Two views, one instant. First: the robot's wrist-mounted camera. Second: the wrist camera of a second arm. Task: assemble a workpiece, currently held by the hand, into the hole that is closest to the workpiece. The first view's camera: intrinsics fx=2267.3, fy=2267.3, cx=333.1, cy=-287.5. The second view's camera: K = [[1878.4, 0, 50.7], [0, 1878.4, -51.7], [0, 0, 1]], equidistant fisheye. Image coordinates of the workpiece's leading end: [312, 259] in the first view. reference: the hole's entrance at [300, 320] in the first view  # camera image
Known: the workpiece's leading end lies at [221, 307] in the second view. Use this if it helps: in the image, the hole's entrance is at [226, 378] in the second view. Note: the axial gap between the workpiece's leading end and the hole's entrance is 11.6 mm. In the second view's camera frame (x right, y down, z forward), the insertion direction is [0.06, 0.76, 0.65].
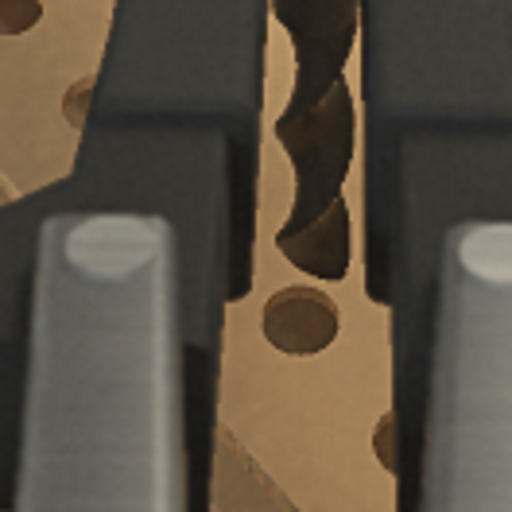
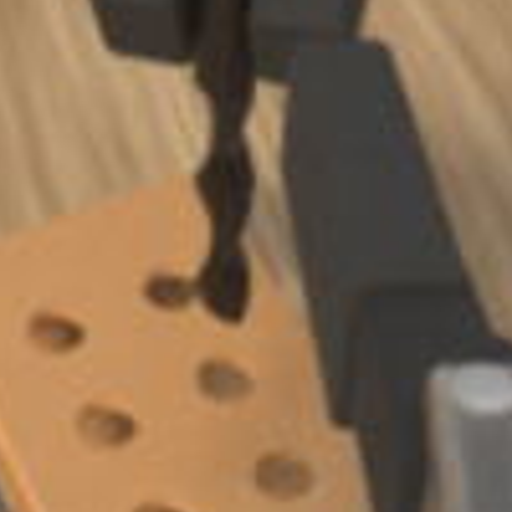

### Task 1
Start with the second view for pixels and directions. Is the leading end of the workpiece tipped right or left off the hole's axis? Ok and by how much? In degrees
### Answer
Left, 0.7°

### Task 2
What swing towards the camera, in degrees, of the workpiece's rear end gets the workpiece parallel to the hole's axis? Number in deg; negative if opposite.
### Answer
1.0
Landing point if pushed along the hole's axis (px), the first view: [310, 331]

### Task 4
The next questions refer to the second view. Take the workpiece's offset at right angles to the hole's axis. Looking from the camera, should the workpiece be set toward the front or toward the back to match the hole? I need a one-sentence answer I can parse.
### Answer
It should be set toward the front.

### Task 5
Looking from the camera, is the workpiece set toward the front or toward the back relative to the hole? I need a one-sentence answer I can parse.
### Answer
It is set toward the back.
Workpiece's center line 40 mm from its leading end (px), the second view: [226, 44]
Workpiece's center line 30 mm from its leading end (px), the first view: [315, 47]
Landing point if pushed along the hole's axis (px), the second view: [220, 369]

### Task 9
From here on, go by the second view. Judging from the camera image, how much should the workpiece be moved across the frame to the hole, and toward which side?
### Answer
0.6 mm toward the right

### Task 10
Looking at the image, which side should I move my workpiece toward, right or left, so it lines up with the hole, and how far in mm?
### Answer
Right, 0.6 mm
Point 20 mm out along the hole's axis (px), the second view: [227, 268]
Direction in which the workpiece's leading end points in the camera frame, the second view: [0.05, 0.77, 0.64]
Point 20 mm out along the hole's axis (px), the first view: [302, 191]
